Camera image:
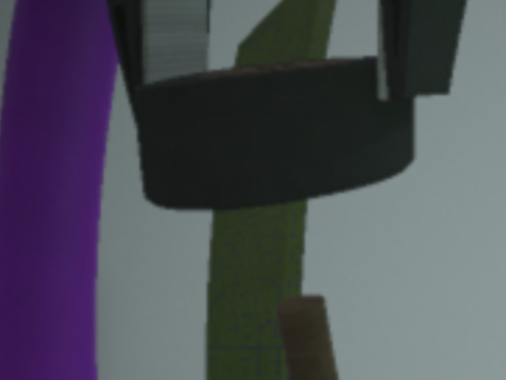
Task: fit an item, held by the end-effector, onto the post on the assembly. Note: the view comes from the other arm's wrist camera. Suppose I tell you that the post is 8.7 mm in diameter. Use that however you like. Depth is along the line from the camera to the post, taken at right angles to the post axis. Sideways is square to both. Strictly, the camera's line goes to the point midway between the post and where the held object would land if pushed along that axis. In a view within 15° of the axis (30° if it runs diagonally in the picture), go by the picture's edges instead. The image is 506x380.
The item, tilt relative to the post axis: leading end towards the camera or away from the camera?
Away
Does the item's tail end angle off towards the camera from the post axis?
Yes
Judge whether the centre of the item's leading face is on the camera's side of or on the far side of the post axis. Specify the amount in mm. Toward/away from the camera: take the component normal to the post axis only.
5.8 mm to the far side
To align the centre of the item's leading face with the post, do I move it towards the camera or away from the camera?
Towards
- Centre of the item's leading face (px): [278, 172]
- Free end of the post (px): [300, 303]
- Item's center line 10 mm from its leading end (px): [275, 112]
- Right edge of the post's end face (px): [324, 298]
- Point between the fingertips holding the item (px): [280, 112]
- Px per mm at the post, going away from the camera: 1.7
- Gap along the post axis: 21.4 mm
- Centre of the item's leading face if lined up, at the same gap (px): [282, 174]
